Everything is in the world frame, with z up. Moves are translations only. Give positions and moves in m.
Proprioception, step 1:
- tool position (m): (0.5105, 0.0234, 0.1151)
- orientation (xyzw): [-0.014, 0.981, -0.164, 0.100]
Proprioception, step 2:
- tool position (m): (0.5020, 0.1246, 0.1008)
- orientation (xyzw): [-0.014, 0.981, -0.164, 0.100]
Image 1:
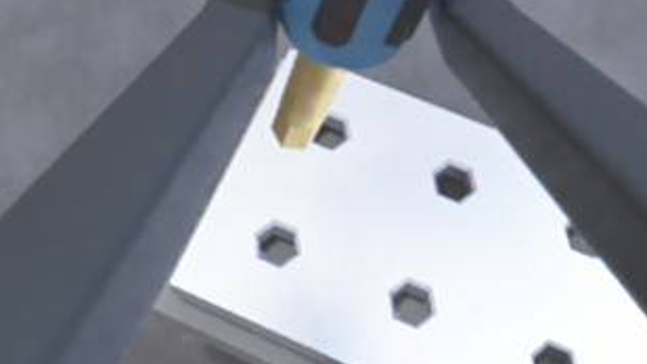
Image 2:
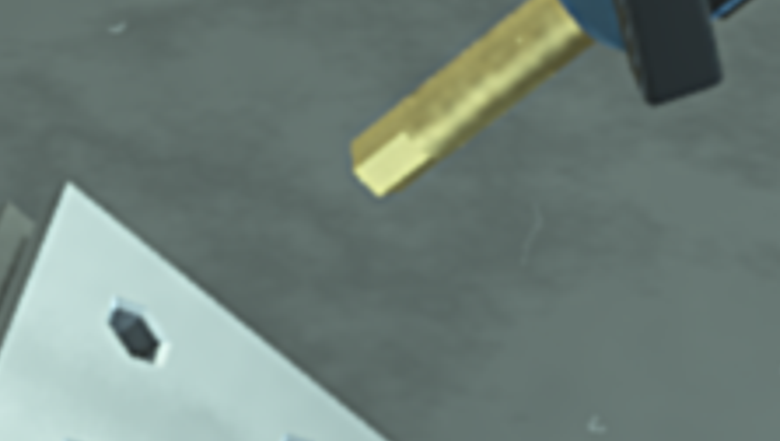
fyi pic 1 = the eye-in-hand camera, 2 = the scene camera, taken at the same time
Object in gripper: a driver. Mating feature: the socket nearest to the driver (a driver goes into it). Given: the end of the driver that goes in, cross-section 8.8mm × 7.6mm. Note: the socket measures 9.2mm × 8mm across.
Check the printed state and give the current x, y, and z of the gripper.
(0.5020, 0.1246, 0.1008)

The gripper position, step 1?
(0.5105, 0.0234, 0.1151)

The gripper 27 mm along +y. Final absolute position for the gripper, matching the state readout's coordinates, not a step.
(0.5020, 0.1516, 0.1008)

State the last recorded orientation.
[-0.014, 0.981, -0.164, 0.100]
